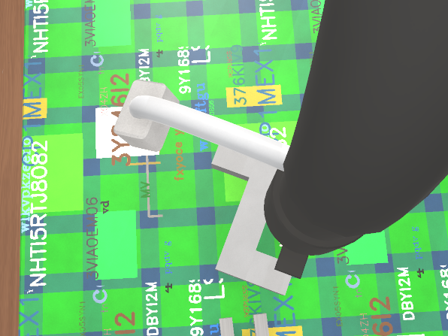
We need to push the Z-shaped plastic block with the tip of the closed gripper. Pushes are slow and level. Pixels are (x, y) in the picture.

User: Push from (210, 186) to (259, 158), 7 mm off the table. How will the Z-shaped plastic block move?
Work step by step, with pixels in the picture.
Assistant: In the picture, it goes mostly right.
The center of mass is at (251, 214).
The push's line passes above the center of mass.
Pushing right, above the center of mass, turns it clockwise.
Answer: It slides, and turns clockwise by about 25° (seen from above).
